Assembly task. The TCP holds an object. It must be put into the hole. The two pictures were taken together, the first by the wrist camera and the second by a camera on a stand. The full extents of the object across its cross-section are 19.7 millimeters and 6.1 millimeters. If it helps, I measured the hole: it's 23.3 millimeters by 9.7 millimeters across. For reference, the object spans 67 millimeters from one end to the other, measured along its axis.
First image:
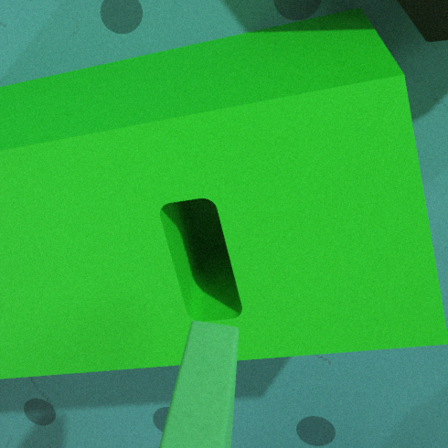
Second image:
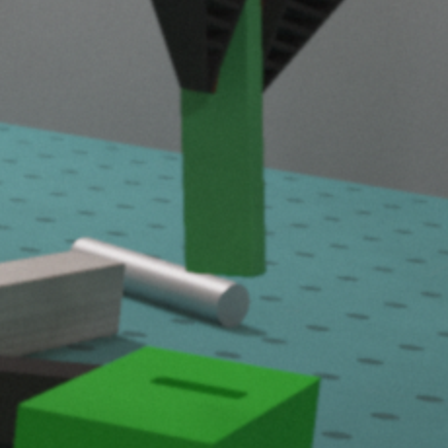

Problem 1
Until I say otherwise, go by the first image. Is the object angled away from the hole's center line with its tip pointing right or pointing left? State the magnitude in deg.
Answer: 3° right
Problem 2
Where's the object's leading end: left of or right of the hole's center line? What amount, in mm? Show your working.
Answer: Tip at (211, 389), hole at (201, 261)
Gap along the axis ≈ 27.8 mm
Pushed straight in, it lands at (222, 271)
Its miss has a component of 22.5 px right
Scale that way ≈ 6.05 px/mm
Offset = 22.5 / 6.05 = 3.7 mm
So: 3.7 mm right
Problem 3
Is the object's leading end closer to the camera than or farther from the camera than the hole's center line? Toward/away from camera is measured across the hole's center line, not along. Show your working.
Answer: The first image: tip at (211, 389), hole at (201, 261)
The second image: tip at (225, 274), hole at (198, 387)
Let g be the gap along the axis, d the offset away from the first image's camera, and s the offset to the right in the first image
s ≈ 3.7 mm
In the first image it looks 15.9 mm out along the axis: 0.54 g + 0.84 d - 0.02 s = 15.9
In the second image it looks 27.6 mm out along the axis: 0.98 g - 0.13 d + 0.18 s = 27.6
Solving: g = 27.6 mm, d = 1.2 mm
So: Farther
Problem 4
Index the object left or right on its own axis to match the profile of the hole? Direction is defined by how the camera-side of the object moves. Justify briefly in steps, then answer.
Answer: Across its tip, its midline runs from (192, 386) to (230, 392)
Matched to the hole, that would run from (193, 390) to (229, 388)
So it's rolled about 15° right
So: Left
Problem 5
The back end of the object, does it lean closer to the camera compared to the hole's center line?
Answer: Yes
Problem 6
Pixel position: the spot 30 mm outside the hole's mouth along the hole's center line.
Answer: (182, 388)
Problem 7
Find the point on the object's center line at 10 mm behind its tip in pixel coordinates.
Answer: (202, 439)
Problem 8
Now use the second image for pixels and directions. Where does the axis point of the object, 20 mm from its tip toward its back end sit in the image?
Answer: (223, 191)
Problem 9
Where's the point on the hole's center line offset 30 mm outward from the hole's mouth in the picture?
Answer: (212, 265)
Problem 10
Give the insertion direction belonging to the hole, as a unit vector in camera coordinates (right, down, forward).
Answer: [-0.09, 0.98, 0.19]
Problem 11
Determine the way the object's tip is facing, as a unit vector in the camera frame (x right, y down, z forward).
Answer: [0.04, 0.99, 0.12]
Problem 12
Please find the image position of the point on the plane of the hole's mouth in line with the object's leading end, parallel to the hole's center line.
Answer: (212, 387)
